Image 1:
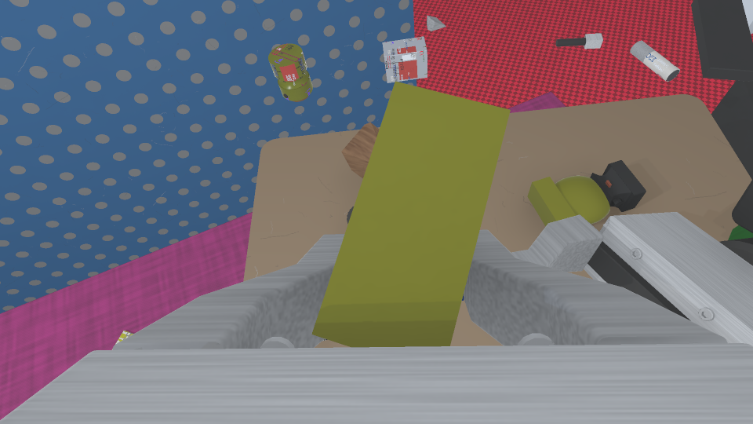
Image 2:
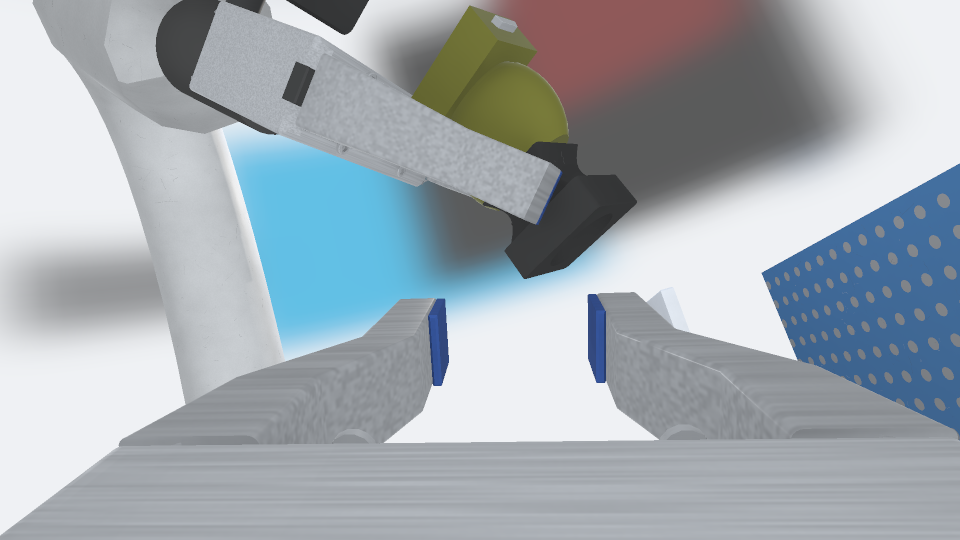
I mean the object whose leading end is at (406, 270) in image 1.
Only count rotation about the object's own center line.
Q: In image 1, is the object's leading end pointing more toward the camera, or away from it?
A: away
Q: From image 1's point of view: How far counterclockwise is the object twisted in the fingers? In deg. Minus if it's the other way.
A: -18
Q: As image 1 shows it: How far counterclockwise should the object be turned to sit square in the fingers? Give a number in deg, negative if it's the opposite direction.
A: 18
